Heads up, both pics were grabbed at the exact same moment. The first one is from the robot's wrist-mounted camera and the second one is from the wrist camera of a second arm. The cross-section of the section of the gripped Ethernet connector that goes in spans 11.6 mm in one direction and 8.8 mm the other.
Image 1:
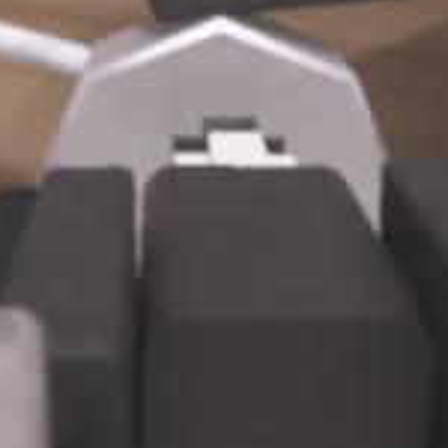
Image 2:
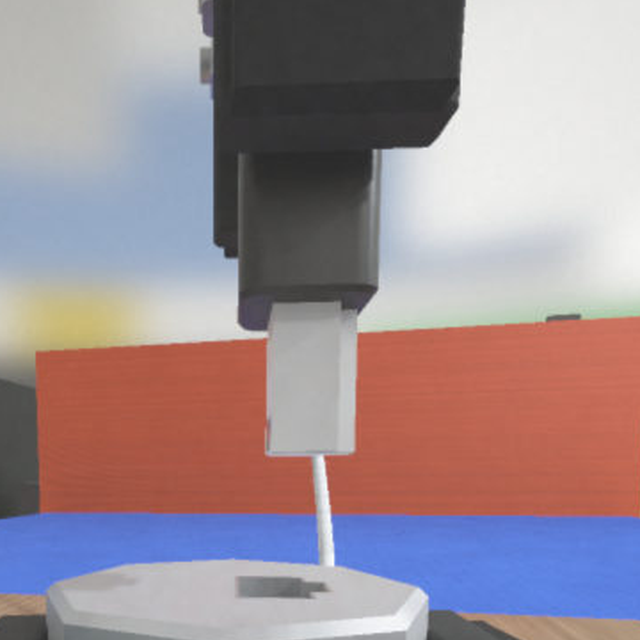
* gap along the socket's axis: 14.6 mm
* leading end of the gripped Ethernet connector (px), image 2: [298, 455]
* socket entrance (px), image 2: [272, 586]
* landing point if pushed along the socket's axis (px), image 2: [296, 586]

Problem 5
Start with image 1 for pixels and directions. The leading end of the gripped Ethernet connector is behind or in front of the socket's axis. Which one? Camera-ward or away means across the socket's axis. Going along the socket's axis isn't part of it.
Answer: in front

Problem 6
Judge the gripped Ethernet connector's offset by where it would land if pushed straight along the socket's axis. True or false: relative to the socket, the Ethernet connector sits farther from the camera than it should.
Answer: False
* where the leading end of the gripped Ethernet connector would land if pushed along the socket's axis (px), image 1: [223, 146]
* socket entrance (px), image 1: [228, 169]
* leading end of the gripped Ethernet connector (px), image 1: [232, 185]
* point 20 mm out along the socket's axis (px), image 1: [242, 230]
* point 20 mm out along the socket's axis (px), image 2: [274, 404]

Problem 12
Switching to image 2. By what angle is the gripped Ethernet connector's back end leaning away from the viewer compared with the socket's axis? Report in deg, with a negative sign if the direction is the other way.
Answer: 0

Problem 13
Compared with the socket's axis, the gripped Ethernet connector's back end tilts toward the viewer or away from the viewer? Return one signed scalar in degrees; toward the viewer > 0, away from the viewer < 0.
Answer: 0
